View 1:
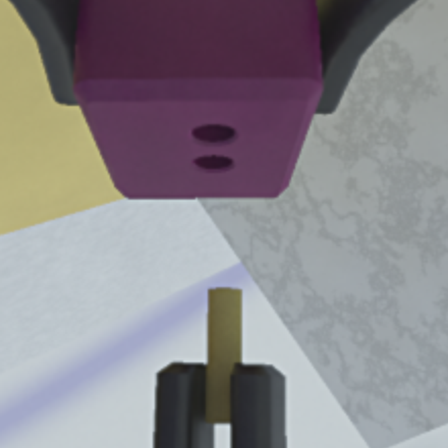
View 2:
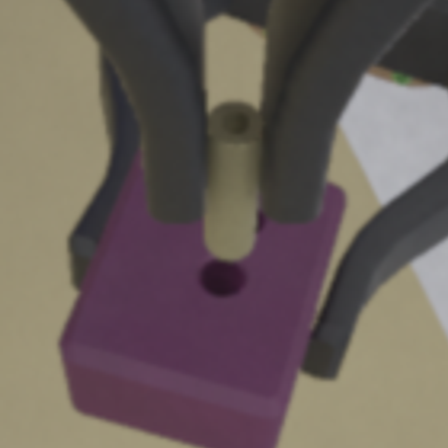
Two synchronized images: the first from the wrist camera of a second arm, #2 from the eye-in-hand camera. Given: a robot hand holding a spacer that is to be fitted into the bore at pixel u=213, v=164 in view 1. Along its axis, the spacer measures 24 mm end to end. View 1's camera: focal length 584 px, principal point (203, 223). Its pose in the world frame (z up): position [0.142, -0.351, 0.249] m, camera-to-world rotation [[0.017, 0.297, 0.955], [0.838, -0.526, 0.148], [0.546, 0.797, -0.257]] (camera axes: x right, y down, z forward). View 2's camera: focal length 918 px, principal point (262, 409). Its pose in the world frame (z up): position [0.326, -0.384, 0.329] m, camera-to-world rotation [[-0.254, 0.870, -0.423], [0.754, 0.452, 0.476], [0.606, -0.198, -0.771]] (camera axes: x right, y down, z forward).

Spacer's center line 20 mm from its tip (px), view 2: (234, 146)
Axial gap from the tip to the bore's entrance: 22.5 mm
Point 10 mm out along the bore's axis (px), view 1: (213, 214)
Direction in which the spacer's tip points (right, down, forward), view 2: [-0.06, 0.38, 0.92]
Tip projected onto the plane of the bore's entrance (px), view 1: (223, 180)
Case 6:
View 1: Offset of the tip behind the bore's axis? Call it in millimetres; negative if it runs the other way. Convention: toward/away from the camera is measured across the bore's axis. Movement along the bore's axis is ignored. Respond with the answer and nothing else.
8.4
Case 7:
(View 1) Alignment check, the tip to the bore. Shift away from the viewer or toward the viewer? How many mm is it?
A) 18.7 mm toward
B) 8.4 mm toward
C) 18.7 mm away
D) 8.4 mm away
B
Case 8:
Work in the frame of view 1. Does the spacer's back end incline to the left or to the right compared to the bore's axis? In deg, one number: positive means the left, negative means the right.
1
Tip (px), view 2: (229, 239)
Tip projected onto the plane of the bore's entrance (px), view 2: (220, 320)
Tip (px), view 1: (225, 289)
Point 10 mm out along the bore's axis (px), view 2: (225, 239)
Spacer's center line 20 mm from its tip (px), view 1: (223, 398)
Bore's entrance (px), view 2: (221, 274)
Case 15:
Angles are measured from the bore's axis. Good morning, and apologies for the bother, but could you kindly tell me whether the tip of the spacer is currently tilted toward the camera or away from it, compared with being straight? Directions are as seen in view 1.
Toward
